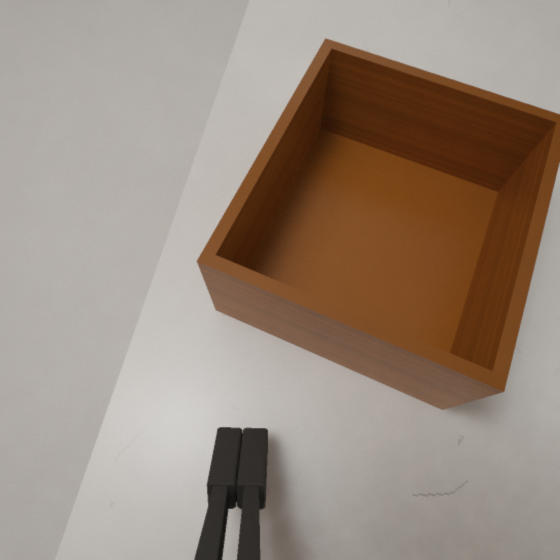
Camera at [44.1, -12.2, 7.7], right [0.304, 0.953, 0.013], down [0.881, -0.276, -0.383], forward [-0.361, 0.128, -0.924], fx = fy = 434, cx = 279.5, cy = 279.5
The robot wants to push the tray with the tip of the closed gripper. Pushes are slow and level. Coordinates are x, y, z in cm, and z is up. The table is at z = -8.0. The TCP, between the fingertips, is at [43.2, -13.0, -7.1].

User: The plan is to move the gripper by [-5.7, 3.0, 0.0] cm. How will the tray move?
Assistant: It slides, and turns clockwise by about 20° (seen from above).

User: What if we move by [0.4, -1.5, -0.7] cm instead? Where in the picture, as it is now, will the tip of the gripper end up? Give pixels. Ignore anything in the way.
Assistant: [202, 466]
